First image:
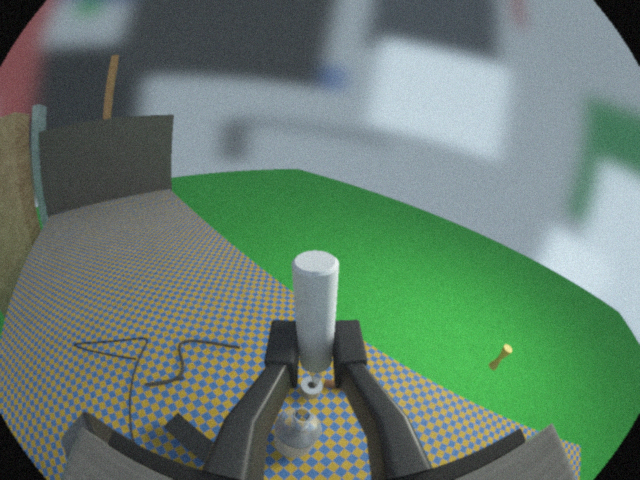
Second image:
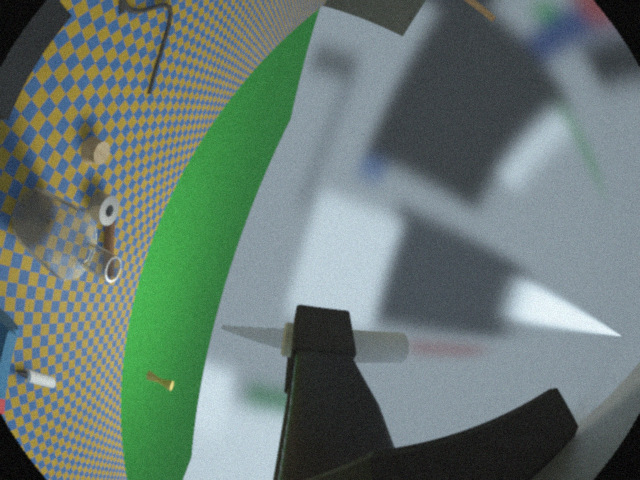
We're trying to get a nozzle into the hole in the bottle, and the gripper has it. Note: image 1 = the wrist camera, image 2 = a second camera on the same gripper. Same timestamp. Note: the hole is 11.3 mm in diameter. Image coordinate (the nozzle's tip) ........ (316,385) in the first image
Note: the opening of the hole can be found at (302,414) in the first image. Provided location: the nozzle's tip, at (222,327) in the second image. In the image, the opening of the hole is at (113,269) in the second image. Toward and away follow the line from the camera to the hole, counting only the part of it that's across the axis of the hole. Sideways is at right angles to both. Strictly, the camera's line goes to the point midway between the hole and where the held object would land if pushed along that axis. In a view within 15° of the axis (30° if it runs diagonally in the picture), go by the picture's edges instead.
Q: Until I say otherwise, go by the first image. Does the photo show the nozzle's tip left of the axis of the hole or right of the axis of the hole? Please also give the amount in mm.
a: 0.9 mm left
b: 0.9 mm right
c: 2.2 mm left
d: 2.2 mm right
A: d
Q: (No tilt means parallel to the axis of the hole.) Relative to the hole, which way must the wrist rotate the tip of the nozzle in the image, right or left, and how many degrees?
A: Left, 8 degrees
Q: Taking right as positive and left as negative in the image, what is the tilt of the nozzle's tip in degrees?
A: 8°
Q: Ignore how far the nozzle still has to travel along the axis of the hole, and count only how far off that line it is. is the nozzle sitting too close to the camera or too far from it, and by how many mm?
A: too close to the camera, 4.5 mm
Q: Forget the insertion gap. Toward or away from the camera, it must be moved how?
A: Away from the camera
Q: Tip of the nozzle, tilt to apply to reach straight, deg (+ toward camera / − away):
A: 3°
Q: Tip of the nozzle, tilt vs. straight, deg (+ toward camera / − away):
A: -3°
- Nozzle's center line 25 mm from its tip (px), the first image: (315,361)
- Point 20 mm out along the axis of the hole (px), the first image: (305,406)
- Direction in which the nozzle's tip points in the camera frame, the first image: [-0.01, 0.90, 0.43]
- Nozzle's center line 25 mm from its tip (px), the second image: (280,338)
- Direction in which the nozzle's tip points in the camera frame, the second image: [-0.98, -0.17, -0.10]
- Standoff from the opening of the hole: 63.7 mm
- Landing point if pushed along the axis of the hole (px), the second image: (108,276)
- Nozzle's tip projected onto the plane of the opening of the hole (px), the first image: (303,420)
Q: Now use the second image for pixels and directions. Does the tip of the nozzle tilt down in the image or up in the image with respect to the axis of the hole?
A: Down
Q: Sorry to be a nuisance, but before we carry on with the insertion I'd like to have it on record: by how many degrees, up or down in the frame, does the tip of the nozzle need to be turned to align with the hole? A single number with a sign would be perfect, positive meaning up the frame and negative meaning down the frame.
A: +5°
